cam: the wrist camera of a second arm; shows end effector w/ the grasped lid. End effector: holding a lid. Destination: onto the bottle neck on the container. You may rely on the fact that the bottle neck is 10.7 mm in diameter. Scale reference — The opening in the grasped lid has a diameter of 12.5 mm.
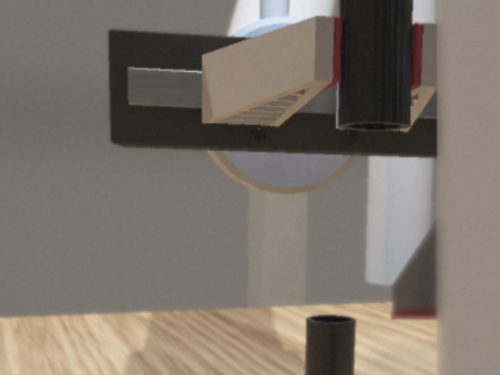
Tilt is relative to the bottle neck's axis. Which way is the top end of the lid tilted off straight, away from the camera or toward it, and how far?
Away from the camera, 3.2 degrees
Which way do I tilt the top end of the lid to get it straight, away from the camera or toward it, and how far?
Toward the camera, 3.2 degrees
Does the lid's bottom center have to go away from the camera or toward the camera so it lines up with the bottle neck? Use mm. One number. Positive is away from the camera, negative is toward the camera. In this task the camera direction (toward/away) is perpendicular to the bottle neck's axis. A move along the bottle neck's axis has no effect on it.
-21.4
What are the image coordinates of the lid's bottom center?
[374, 126]
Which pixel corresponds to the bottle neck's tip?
[331, 318]
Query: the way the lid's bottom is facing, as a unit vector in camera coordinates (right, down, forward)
[-0.01, 0.99, 0.13]
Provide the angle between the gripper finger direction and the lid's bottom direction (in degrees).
86.6
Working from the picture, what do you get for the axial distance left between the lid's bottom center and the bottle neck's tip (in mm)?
41.5
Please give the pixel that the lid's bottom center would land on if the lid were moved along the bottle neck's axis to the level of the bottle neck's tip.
[367, 304]
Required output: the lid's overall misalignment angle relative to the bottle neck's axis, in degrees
3.4
